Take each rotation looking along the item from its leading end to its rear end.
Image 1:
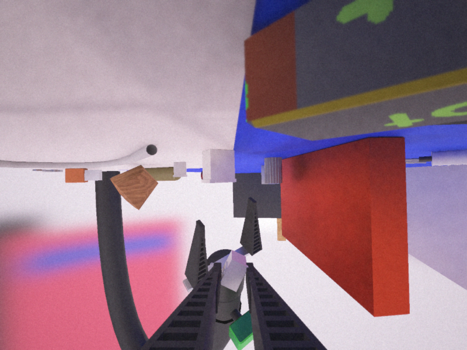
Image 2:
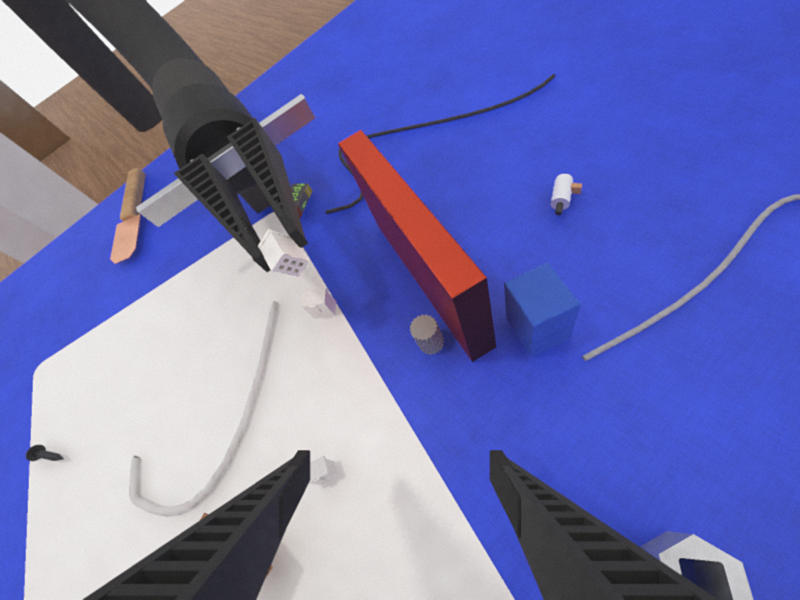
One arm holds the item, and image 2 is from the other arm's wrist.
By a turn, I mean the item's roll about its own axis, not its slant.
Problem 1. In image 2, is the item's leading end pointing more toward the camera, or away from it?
Toward

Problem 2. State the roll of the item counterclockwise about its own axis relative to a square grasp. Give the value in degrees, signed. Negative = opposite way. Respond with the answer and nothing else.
26
